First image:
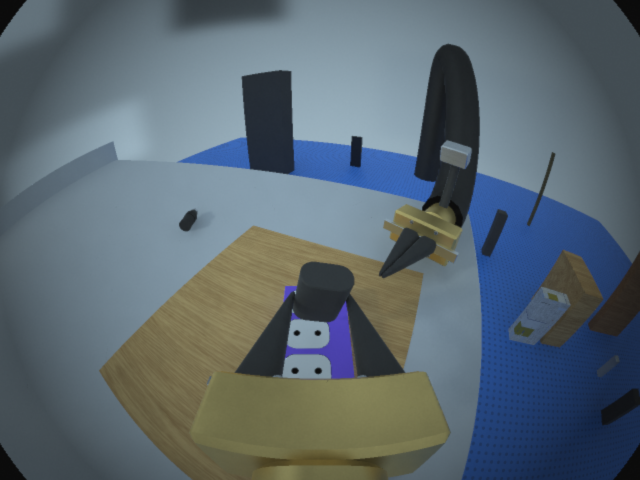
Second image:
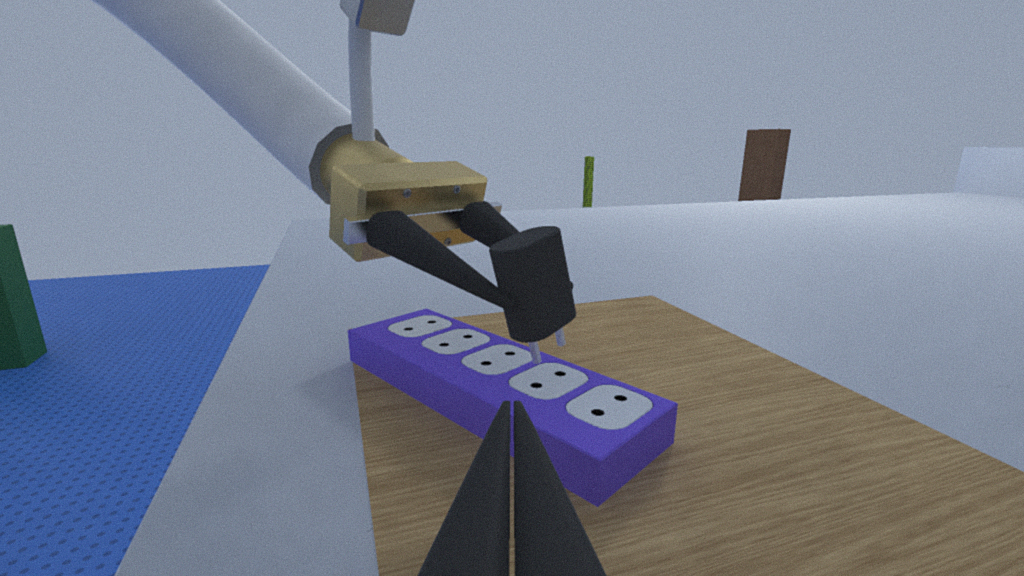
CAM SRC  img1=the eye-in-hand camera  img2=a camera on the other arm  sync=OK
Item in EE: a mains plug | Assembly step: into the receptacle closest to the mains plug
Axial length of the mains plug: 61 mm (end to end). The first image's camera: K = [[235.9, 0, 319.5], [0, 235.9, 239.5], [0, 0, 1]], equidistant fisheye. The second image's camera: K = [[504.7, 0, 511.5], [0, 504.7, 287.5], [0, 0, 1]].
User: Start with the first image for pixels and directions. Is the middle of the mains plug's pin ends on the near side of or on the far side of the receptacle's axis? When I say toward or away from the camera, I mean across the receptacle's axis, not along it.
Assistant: Far side
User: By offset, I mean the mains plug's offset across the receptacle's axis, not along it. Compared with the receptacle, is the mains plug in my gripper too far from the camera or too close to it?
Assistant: It's too far from the camera.
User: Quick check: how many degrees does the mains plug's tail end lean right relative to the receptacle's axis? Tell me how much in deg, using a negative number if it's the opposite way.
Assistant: +11
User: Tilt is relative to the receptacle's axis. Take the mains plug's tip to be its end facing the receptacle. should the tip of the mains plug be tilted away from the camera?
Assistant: no
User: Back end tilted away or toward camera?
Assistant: toward
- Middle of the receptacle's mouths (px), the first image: x=307, y=333
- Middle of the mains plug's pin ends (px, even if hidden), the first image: x=312, y=318
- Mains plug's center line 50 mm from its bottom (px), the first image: x=324, y=284
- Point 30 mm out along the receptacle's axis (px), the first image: x=305, y=314
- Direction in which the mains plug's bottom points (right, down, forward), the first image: [-0.20, 0.72, 0.66]
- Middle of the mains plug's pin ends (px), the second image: x=549, y=353
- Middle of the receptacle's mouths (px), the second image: x=548, y=379
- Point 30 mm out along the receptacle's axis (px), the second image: x=550, y=325
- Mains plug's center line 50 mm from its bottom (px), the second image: x=529, y=259
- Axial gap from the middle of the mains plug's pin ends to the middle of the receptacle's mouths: 17.7 mm
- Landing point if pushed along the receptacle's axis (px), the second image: x=548, y=385
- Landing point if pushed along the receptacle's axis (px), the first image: x=312, y=329
